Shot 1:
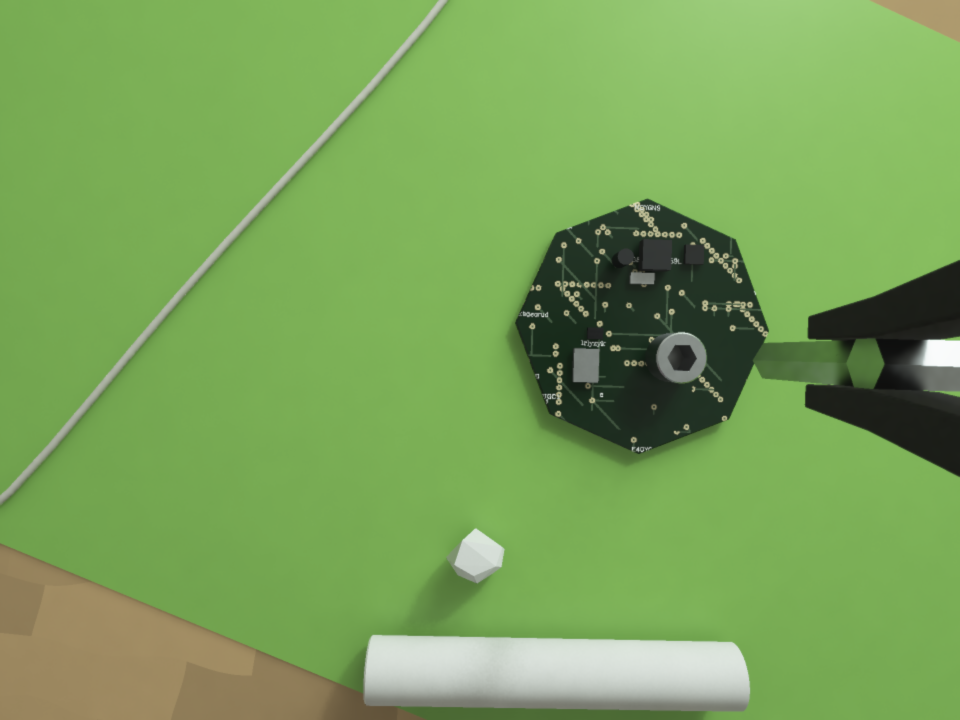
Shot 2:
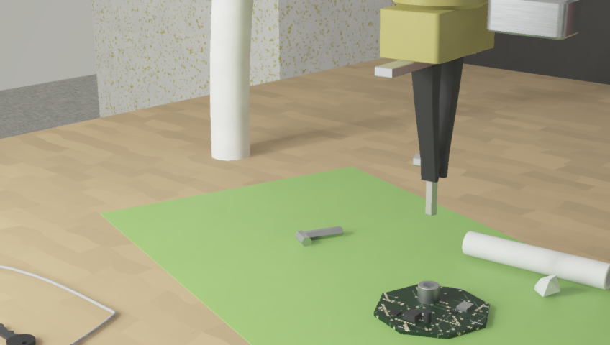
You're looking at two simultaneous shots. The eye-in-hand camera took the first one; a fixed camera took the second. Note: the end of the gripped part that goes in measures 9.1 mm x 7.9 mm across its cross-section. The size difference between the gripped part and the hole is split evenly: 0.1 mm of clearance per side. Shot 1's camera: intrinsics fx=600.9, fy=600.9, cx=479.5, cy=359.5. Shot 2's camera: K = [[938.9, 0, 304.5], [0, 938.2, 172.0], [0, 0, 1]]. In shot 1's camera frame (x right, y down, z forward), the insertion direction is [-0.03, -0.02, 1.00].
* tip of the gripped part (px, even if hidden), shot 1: [771, 360]
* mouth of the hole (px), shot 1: [682, 358]
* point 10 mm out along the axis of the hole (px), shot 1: [694, 358]
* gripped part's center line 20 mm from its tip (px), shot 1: [825, 362]
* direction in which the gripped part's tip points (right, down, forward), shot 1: [-0.03, -0.01, 1.00]
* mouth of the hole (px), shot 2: [428, 284]
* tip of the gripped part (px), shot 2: [431, 213]
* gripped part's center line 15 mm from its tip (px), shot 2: [431, 193]
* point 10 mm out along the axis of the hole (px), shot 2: [429, 272]
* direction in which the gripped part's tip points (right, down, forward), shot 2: [0.01, 0.95, 0.30]
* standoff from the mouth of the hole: 54.7 mm
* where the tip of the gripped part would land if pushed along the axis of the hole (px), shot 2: [428, 284]
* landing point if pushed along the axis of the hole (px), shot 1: [682, 358]

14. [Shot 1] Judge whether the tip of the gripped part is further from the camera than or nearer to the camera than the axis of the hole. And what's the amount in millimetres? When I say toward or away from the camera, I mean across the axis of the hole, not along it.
0.0 mm

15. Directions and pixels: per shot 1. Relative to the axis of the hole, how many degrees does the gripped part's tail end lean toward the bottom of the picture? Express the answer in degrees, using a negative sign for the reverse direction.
0
